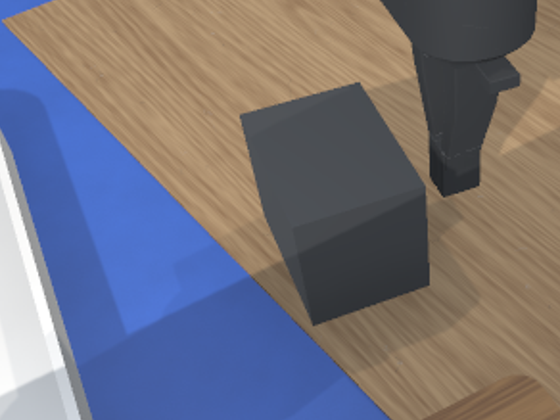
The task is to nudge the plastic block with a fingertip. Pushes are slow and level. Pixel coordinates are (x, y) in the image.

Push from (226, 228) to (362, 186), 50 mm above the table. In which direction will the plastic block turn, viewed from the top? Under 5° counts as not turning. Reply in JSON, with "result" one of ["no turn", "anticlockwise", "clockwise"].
{"result": "anticlockwise"}
